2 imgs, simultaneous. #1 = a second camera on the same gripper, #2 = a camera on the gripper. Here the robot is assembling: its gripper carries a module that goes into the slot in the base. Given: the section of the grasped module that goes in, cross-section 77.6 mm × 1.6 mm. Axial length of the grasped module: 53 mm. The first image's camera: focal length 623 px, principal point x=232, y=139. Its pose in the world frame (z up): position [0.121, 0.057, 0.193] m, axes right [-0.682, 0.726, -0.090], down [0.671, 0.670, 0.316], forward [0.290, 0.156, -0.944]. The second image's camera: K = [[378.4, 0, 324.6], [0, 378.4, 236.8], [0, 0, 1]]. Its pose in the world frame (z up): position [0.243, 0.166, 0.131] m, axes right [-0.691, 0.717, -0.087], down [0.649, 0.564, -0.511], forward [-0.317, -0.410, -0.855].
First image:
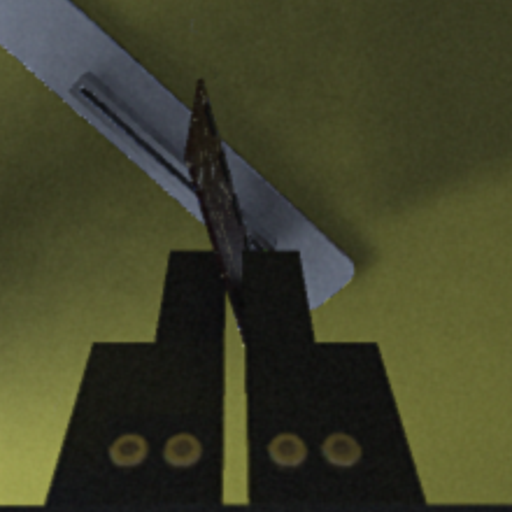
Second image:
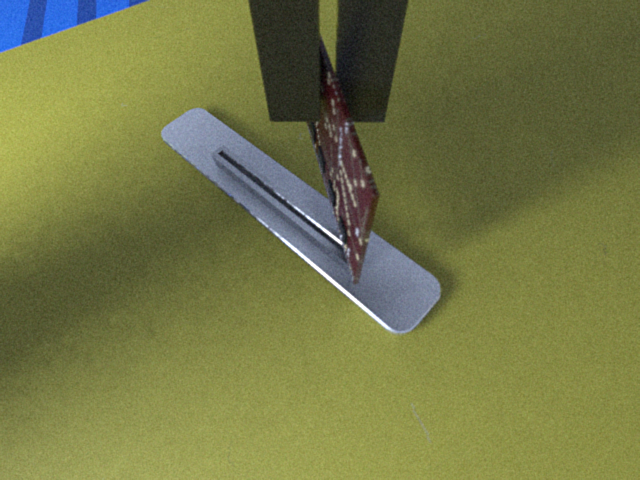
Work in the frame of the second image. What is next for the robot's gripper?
Tilt the module's rear end 4 degrees to the left and 5 degrees further from the camera, pivoting on its leading end. Roll it 32 degrees anticlockwise, as seen from its rear end. Move the module 18.9 mm to the left and 7.7 mm further from the camera. Then push it straight in.

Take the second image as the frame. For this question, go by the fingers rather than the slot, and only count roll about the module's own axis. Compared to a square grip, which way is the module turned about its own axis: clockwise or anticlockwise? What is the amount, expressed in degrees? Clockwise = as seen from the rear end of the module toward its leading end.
Anticlockwise, 14 degrees

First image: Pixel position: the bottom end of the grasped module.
x=235, y=197

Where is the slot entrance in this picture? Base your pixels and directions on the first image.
x=174, y=172

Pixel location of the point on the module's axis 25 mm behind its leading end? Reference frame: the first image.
x=235, y=242

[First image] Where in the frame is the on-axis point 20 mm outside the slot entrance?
x=162, y=198

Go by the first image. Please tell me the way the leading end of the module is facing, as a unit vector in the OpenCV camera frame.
[0.00, -0.39, 0.92]

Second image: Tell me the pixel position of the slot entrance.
x=279, y=198

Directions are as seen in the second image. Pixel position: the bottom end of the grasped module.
x=327, y=187

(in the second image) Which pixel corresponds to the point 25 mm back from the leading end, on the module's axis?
x=327, y=141

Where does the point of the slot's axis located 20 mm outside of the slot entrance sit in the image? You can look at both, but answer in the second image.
x=268, y=164

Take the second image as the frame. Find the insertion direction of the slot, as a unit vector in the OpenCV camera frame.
[0.09, 0.51, 0.86]

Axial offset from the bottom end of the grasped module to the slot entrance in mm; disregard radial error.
10.0 mm

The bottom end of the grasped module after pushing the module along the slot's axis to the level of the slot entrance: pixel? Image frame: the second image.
x=329, y=203

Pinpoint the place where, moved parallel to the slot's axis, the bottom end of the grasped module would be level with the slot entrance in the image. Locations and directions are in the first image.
x=237, y=184

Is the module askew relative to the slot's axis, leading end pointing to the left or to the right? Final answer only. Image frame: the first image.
Left
